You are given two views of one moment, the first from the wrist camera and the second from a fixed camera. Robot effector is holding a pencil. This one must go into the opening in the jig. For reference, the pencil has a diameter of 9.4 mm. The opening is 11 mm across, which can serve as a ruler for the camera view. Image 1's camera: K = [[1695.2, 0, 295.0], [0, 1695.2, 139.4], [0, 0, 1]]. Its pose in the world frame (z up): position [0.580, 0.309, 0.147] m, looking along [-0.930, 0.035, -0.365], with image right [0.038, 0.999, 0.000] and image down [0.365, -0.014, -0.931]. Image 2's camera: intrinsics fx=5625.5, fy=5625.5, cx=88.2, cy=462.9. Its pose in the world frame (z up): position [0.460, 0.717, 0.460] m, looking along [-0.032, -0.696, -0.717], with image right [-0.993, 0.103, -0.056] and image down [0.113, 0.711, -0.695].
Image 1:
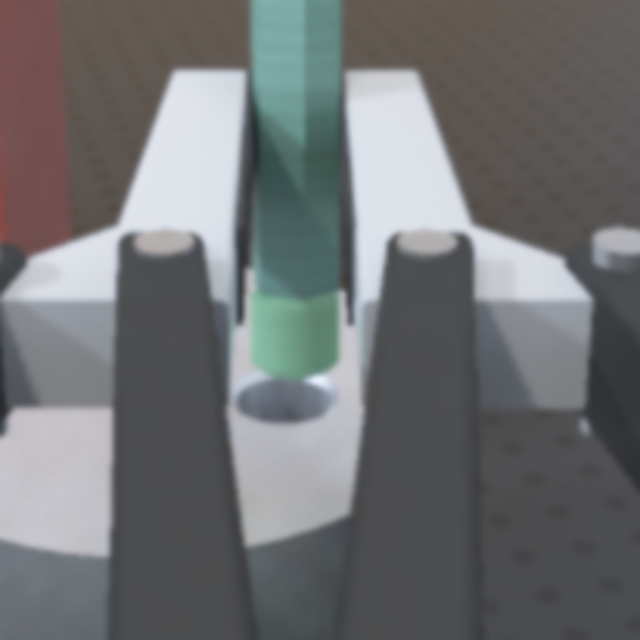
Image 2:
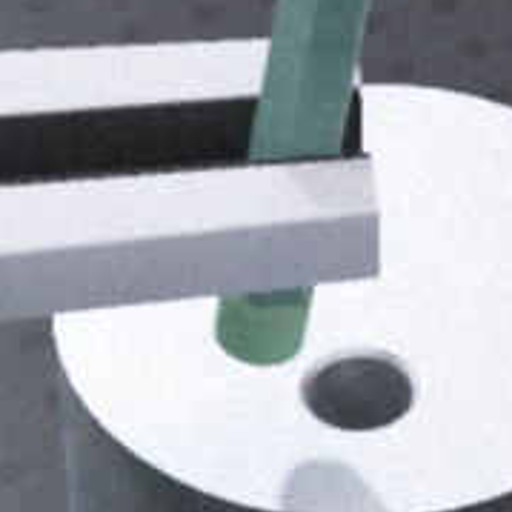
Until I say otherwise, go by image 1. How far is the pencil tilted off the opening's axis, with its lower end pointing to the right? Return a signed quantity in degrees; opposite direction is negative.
0
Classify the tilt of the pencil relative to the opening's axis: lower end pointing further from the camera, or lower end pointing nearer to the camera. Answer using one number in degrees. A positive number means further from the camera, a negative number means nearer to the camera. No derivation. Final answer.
-10
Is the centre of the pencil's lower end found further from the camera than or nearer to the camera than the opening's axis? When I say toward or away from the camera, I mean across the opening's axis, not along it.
nearer
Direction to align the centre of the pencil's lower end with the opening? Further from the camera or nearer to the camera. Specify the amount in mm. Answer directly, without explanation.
further, 10.3 mm
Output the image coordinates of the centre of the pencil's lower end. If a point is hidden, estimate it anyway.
(294, 368)
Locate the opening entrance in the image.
(284, 395)
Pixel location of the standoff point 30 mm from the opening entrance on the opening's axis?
(283, 147)
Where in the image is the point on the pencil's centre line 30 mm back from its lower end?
(295, 86)
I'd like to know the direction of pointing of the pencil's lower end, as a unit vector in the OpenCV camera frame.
[0.00, 0.98, 0.20]
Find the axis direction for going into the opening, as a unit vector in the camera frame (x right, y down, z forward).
[0.00, 0.93, 0.37]
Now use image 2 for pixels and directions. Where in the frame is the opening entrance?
(359, 388)
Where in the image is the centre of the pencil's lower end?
(257, 341)
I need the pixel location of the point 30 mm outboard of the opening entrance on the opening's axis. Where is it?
(353, 174)
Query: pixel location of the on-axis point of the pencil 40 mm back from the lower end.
(315, 44)
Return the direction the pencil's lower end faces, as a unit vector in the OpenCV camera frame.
[-0.12, 0.70, 0.71]
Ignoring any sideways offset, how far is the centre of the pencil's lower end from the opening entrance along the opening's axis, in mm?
9.2 mm
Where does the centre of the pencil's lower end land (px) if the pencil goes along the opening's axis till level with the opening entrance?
(260, 405)
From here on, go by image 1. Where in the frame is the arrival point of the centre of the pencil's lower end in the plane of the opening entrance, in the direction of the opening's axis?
(294, 444)
